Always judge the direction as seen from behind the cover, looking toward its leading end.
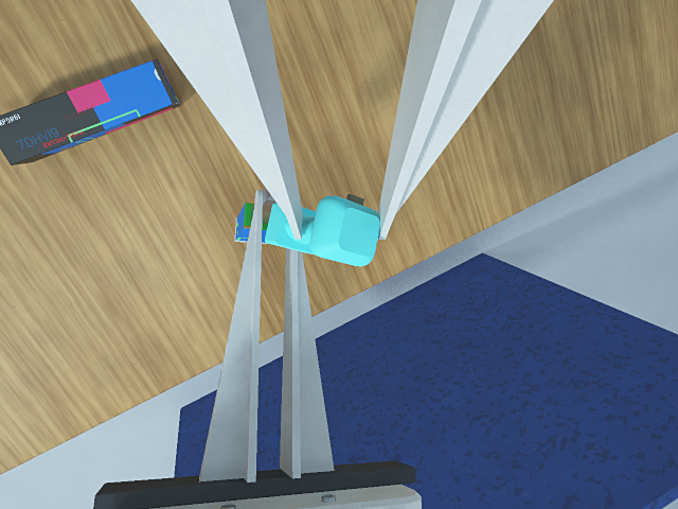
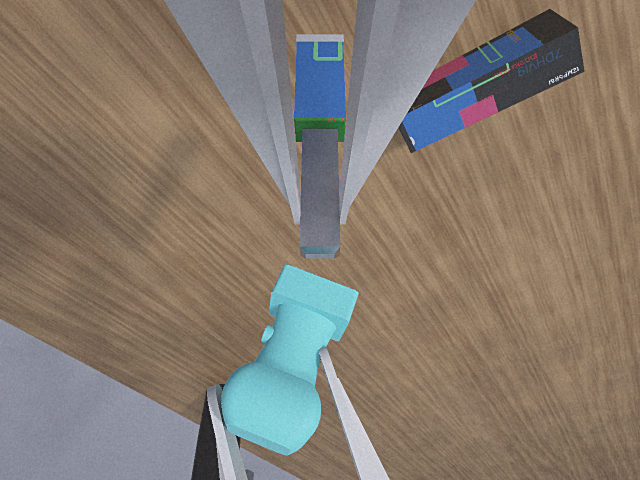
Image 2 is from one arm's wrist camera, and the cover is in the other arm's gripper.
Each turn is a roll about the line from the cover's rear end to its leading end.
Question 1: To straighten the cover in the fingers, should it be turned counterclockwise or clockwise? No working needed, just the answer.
counterclockwise
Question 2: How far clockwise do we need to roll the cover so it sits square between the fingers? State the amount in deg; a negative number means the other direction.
-15
